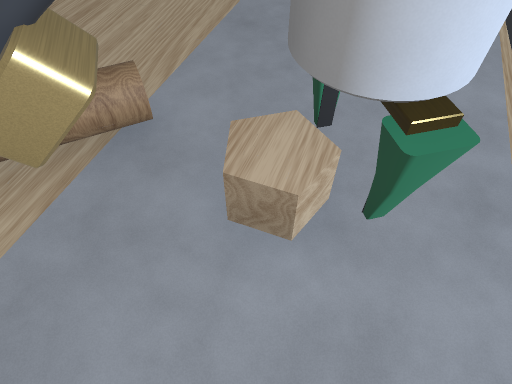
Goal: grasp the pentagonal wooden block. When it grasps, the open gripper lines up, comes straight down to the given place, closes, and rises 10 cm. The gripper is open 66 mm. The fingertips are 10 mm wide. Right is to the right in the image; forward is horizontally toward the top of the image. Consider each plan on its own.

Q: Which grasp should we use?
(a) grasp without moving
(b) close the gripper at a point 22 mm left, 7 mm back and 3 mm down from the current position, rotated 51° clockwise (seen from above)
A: (b)

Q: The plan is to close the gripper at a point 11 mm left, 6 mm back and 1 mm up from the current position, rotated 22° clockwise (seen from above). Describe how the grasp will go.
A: It slips out as the fingers close.

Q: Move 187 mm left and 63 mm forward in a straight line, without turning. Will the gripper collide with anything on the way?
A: Yes.

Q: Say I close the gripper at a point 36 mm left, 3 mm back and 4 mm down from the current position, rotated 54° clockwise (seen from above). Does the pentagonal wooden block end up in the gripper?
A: Yes.

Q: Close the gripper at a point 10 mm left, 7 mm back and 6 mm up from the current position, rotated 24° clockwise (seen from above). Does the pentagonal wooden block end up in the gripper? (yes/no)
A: no

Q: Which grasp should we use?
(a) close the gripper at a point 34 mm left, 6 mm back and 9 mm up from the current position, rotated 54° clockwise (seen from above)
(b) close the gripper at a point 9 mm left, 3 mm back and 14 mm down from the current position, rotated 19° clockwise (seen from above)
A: (a)

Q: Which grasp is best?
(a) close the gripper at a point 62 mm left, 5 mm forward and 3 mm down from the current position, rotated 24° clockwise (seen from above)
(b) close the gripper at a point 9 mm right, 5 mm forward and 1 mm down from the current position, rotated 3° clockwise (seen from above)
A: (a)
